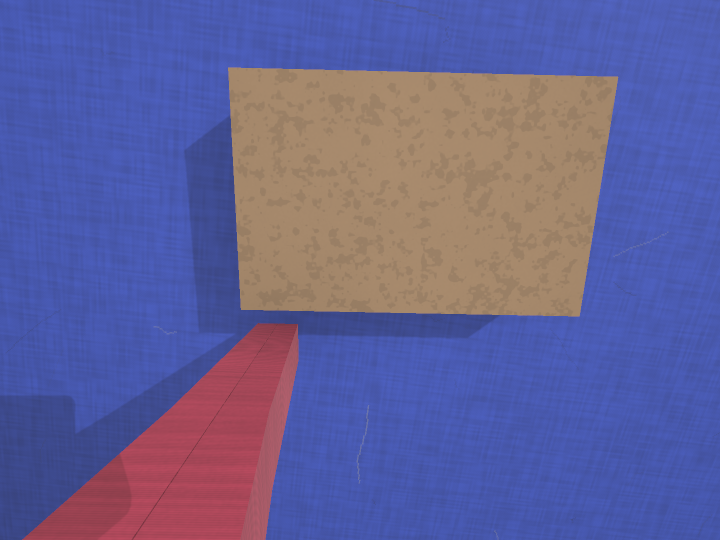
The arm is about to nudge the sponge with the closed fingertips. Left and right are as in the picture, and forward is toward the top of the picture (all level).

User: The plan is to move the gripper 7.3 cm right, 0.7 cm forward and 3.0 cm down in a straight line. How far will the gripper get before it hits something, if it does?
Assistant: About 3.2 cm
